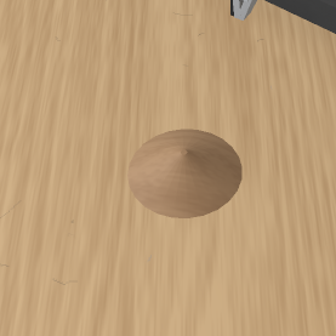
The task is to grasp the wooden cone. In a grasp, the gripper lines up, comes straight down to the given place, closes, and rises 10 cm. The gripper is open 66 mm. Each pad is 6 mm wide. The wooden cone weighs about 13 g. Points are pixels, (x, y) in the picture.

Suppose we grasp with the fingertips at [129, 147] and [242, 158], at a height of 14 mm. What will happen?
It slips out of the fingers as they lift.
